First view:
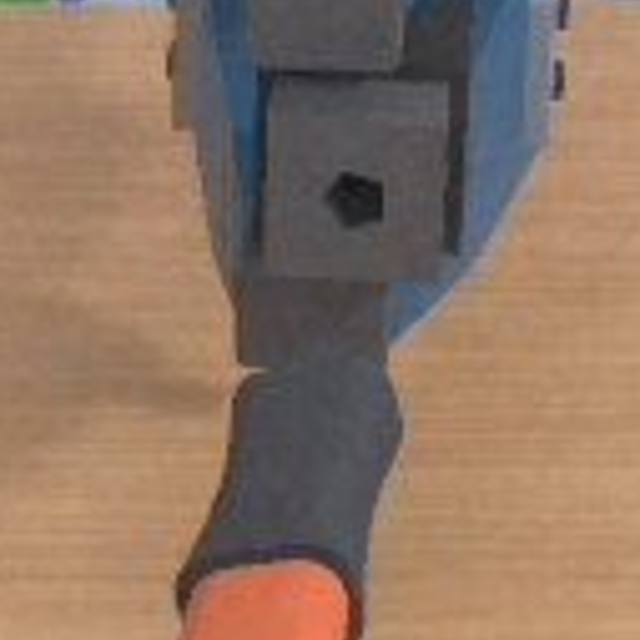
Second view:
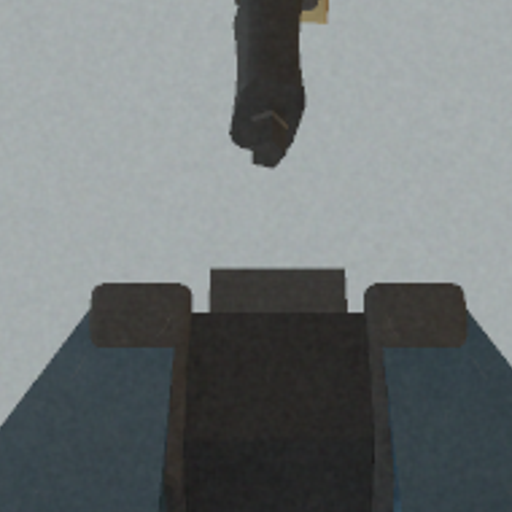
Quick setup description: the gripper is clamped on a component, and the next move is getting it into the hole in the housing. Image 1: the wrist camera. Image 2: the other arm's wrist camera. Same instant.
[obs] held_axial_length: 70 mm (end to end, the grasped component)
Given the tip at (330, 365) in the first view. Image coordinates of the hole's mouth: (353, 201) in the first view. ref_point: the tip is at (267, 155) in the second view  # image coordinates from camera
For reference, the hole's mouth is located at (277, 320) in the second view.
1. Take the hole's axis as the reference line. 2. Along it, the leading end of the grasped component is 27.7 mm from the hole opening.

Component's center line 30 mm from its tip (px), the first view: (267, 612)
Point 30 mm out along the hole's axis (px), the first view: (328, 395)
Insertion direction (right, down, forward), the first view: [0.10, -0.37, 0.92]
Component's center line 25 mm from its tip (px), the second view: (268, 29)
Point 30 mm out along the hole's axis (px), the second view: (276, 143)
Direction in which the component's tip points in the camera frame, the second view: [0.00, 0.54, -0.84]
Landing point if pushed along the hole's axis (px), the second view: (267, 320)
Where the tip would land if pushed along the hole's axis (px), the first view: (354, 188)

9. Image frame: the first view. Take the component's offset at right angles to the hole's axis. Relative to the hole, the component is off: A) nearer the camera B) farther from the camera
A

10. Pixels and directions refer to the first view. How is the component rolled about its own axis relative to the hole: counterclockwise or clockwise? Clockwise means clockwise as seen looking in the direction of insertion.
Counterclockwise

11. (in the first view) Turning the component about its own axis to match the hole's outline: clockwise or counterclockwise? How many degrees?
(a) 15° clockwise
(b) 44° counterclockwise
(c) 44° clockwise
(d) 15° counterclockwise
a

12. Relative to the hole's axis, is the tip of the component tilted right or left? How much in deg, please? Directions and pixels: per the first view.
Right, 3°

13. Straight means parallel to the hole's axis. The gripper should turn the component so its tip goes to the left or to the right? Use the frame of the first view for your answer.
So the tip goes to the left.
